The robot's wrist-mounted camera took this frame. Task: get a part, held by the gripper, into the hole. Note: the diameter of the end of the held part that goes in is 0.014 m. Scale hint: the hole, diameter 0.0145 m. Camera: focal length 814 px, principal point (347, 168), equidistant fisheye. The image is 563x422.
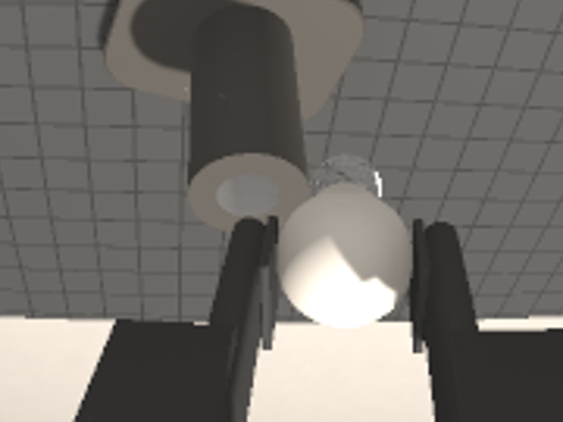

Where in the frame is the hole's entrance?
(248, 195)
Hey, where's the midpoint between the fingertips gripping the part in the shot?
(344, 257)
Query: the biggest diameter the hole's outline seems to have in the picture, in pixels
64 px
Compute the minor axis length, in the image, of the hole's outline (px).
42 px
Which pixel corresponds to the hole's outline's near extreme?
(245, 174)
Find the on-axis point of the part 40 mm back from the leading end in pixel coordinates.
(343, 294)
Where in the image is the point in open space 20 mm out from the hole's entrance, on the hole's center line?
(252, 268)
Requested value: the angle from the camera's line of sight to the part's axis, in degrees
25.7 degrees
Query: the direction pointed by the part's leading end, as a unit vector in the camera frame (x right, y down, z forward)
[0.01, -0.42, 0.91]
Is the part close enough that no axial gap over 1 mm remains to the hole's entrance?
no
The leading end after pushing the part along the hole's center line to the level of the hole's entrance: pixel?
(339, 138)
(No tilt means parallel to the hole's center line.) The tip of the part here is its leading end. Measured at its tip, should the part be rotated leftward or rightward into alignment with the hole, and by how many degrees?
Leftward, 6.3°
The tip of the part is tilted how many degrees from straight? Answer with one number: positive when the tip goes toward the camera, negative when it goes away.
-23.4°
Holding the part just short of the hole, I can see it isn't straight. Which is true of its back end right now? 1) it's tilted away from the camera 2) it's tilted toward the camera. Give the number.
2
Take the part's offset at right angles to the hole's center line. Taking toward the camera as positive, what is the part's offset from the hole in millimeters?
15.4 mm
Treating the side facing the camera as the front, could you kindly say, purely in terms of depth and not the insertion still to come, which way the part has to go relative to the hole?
Toward the back
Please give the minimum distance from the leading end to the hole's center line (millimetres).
25.9 mm
